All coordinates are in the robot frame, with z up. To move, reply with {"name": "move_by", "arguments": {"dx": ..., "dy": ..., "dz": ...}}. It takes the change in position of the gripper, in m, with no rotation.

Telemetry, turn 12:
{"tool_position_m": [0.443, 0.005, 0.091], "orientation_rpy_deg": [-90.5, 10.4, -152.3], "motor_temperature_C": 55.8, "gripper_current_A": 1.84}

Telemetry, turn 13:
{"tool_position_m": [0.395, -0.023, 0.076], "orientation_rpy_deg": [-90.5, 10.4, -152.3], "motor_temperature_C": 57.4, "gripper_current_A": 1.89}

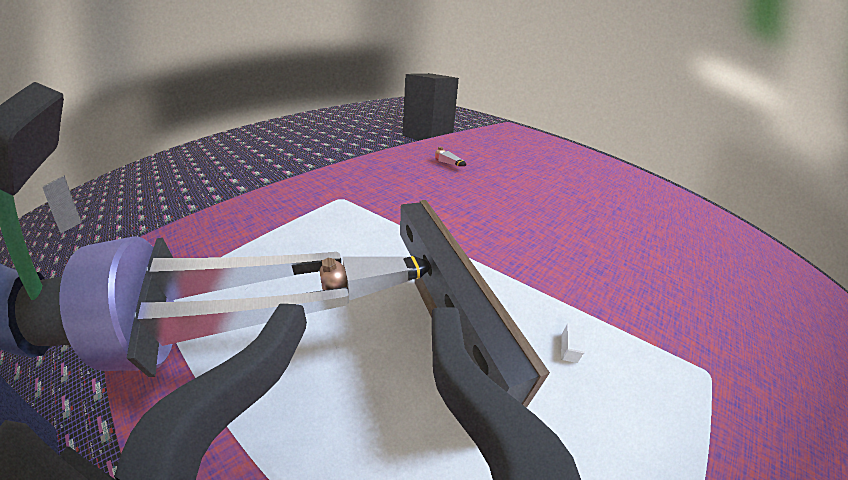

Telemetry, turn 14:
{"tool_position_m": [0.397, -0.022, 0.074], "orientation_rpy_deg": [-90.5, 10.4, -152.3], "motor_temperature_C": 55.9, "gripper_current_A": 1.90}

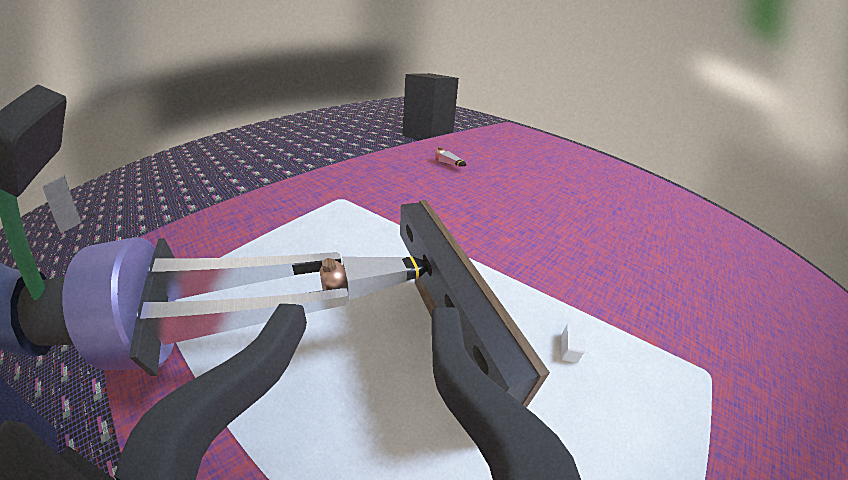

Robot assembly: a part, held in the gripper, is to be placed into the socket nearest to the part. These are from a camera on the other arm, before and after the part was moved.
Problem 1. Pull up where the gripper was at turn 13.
[0.395, -0.023, 0.076]
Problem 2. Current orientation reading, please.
[-90.5, 10.4, -152.3]
